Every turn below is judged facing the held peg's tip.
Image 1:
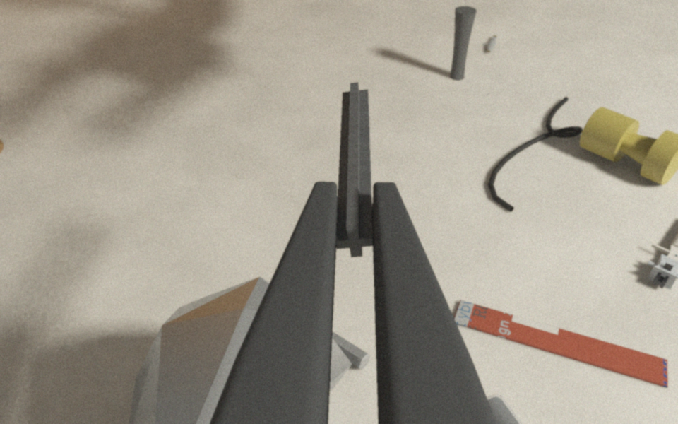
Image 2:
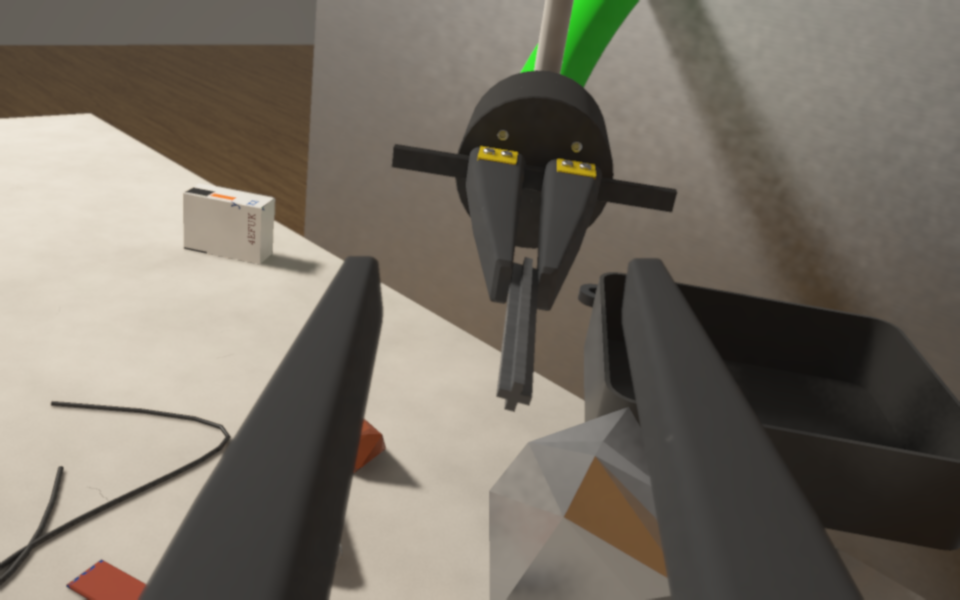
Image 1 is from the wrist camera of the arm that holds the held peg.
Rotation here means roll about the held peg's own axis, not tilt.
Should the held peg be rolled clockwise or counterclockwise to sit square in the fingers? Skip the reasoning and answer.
counterclockwise
